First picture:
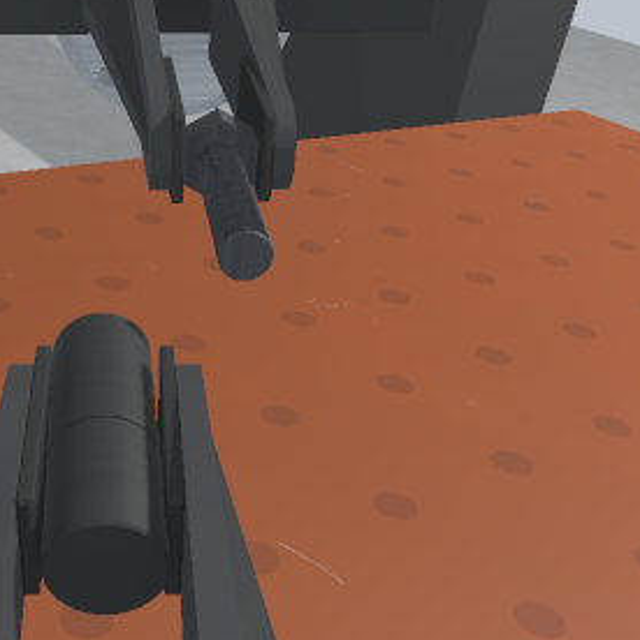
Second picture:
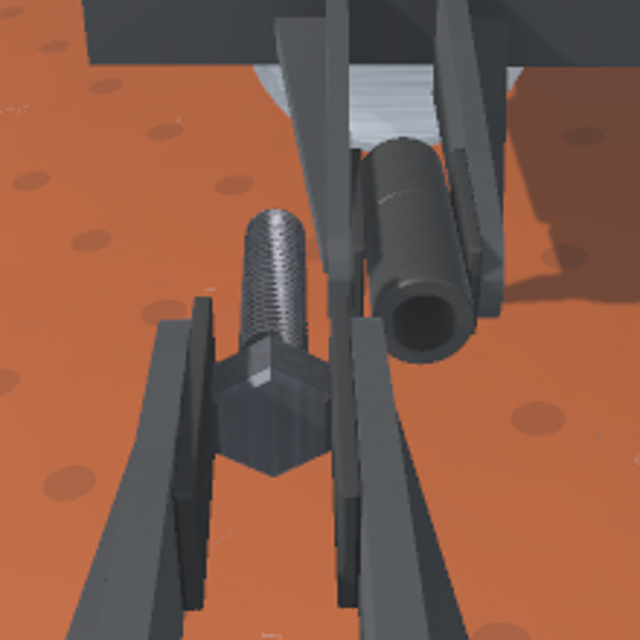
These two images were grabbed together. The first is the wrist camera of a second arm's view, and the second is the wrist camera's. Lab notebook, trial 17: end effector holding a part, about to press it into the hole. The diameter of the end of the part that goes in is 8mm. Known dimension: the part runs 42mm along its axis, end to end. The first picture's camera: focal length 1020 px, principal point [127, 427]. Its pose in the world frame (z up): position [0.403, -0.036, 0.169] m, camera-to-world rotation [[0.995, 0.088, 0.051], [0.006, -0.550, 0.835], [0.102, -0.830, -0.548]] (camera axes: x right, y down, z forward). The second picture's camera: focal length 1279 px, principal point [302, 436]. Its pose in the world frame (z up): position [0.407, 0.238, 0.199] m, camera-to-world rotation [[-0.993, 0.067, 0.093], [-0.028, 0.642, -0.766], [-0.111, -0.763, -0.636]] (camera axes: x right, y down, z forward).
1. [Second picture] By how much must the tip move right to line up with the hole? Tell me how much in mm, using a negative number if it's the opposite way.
18.8
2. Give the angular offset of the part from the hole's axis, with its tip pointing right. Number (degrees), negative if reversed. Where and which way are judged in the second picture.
0
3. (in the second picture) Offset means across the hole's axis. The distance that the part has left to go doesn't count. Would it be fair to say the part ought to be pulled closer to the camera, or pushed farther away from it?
pushed
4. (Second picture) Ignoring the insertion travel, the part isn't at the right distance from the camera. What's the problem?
It's too close to the camera.
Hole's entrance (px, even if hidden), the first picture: [101, 354]
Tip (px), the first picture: [245, 257]
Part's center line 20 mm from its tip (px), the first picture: [229, 198]
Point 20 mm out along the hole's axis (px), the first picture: [100, 288]
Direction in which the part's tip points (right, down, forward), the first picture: [0.03, 0.59, -0.81]
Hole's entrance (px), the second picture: [423, 323]
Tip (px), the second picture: [275, 234]
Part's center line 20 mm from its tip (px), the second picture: [273, 317]
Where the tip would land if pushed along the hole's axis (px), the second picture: [275, 230]
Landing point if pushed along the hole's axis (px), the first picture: [247, 260]
